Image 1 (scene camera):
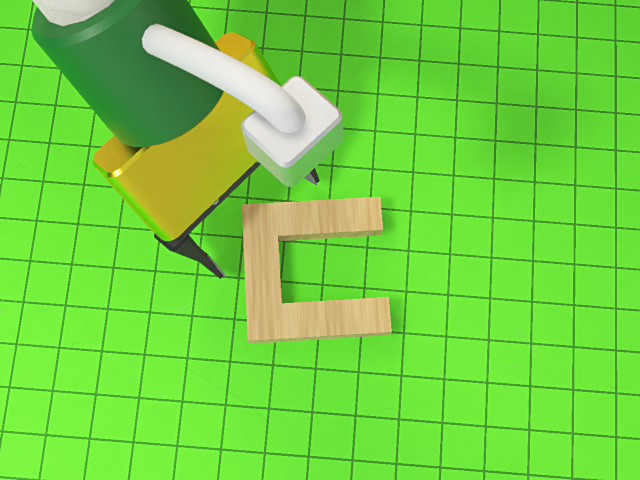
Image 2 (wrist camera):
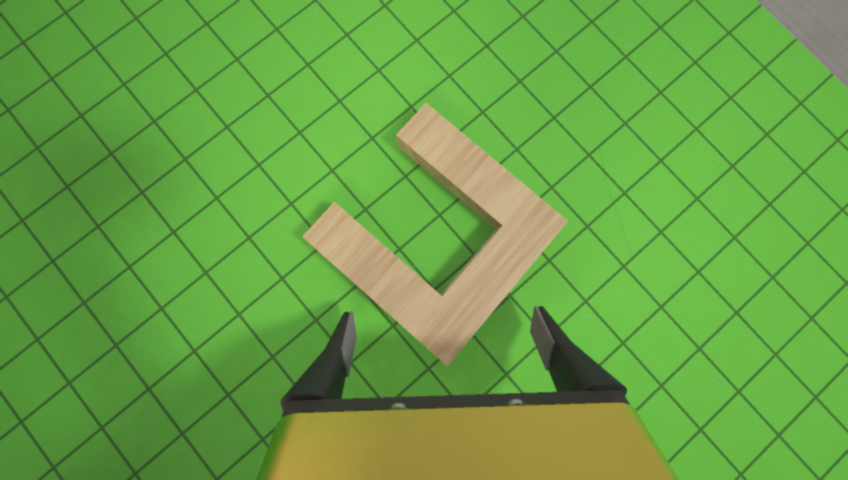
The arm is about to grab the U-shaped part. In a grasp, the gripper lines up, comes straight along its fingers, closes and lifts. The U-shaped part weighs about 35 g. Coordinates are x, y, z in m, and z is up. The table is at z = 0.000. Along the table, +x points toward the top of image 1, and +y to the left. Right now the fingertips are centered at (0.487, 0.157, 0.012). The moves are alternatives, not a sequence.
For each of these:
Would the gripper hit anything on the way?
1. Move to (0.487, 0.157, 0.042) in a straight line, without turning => No
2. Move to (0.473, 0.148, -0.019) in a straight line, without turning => Yes
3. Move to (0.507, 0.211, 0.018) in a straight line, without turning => No
